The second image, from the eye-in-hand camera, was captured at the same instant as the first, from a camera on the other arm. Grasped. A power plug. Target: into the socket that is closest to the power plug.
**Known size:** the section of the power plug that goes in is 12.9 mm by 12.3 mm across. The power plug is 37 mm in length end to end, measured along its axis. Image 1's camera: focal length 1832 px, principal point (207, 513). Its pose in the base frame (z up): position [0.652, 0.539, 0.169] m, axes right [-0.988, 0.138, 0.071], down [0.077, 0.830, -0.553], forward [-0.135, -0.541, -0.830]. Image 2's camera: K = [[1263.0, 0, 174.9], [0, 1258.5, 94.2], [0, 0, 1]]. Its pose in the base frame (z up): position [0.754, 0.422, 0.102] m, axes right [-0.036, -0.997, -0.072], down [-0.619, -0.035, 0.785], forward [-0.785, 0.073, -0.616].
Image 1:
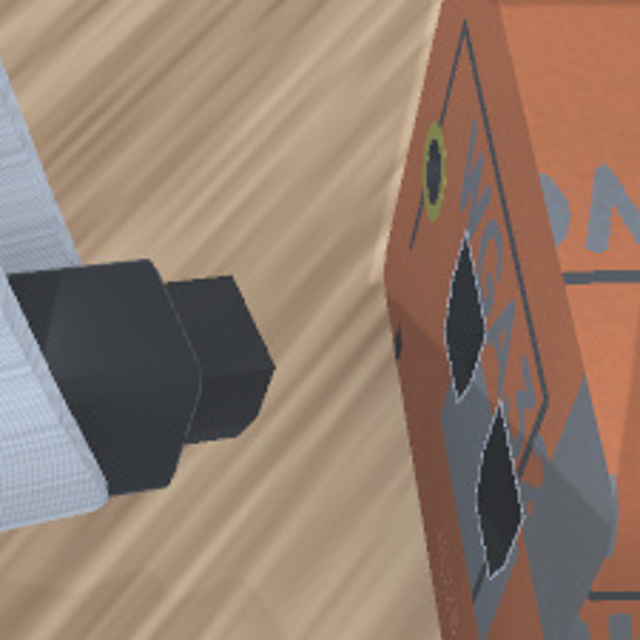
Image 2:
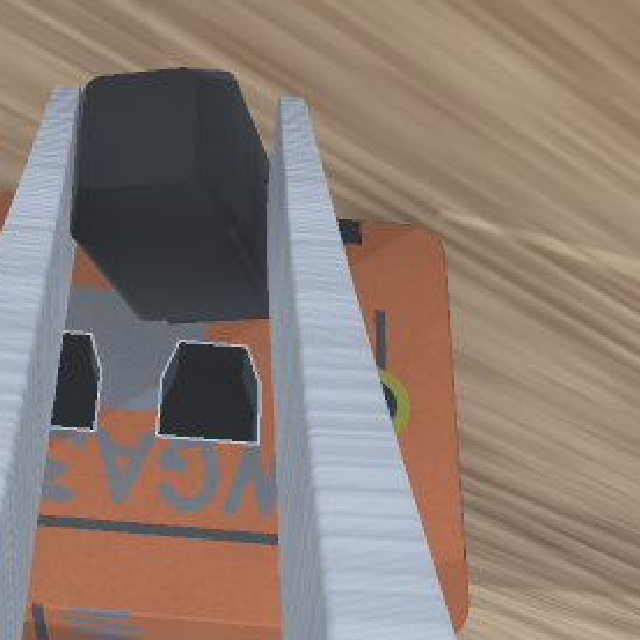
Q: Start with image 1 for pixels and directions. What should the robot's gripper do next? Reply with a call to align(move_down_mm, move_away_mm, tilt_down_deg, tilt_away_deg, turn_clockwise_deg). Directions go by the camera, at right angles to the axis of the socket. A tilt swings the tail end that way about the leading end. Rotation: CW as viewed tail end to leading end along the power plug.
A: align(-3.5, -4.0, -6, 16, 2)
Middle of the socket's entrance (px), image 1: (463, 325)
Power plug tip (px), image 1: (240, 363)
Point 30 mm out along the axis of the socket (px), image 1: (162, 328)
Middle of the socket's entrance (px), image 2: (210, 390)
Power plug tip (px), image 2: (220, 270)
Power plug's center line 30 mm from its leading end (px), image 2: (157, 159)
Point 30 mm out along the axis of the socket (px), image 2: (224, 275)
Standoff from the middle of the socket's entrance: 0.0218 m
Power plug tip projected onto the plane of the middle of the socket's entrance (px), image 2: (210, 353)
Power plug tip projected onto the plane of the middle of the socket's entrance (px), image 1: (453, 360)
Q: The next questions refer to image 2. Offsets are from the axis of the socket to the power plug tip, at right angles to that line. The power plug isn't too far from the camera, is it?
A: Yes, it is.
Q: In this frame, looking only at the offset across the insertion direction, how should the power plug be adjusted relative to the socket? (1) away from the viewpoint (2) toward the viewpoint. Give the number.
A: 2
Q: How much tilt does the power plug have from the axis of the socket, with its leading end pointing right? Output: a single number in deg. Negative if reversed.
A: 14.6
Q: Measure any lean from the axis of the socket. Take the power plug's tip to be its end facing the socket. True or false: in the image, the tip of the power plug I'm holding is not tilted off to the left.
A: True
